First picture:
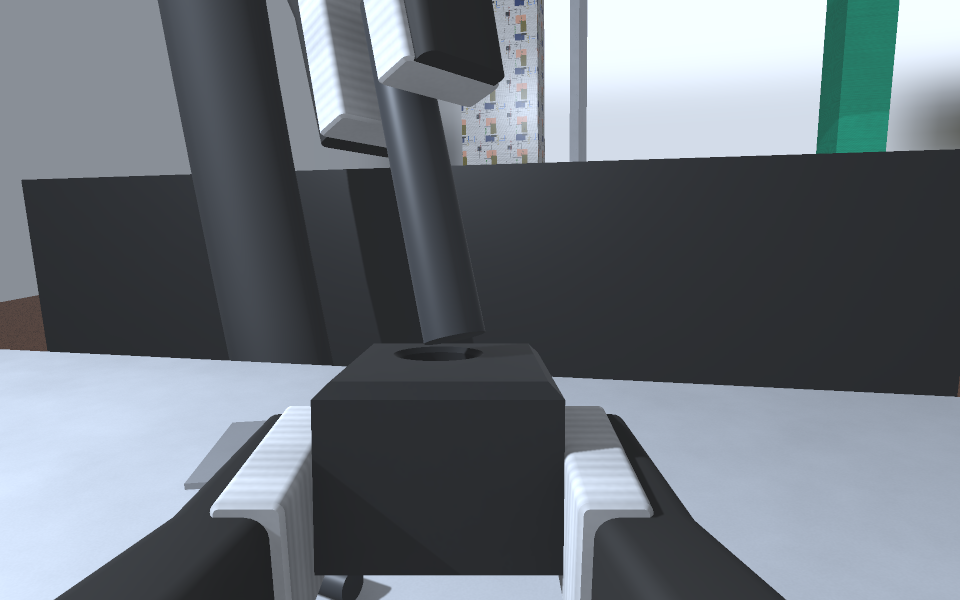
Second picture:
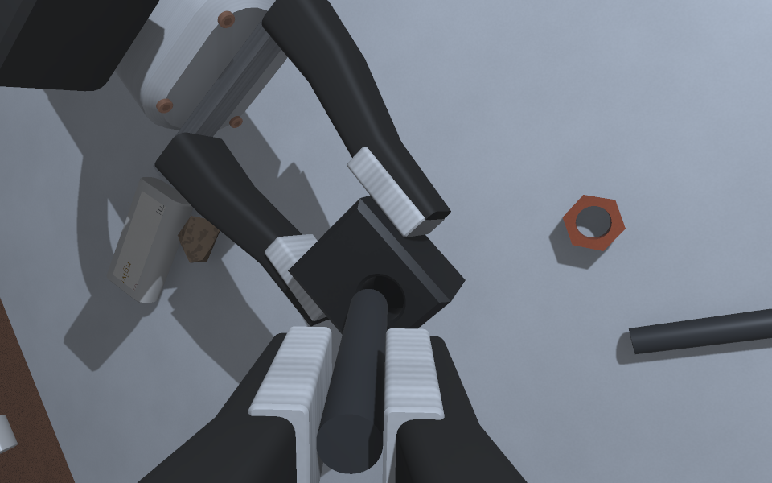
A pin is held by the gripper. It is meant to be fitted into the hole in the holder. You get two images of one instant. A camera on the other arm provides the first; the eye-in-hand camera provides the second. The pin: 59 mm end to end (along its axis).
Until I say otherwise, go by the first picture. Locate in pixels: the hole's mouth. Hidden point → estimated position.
x=438, y=353

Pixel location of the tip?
x=454, y=338

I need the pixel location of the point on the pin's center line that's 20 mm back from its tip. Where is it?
x=430, y=217

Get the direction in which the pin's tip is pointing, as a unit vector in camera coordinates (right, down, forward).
[0.20, 0.97, -0.16]

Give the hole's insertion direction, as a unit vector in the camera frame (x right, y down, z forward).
[0.00, 1.00, 0.08]

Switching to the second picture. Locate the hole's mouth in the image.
x=380, y=299

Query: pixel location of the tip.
x=368, y=306

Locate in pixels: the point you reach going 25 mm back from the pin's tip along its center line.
x=363, y=347

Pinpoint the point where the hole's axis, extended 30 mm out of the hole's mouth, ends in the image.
x=332, y=341

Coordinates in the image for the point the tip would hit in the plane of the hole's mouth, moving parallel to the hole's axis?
x=372, y=304

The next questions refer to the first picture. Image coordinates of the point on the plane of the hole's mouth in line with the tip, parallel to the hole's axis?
x=454, y=353

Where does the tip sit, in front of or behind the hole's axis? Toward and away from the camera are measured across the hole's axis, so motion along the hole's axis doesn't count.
in front

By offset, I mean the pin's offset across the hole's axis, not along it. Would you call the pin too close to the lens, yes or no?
Yes

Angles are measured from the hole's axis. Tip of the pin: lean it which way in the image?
Left

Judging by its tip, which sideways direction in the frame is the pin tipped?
Right

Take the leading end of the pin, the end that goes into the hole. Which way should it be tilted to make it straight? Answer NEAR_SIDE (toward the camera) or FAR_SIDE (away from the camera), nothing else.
FAR_SIDE

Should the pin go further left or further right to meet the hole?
left

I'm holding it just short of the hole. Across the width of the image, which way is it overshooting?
To the right.

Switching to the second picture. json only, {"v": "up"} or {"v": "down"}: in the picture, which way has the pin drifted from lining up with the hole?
{"v": "down"}
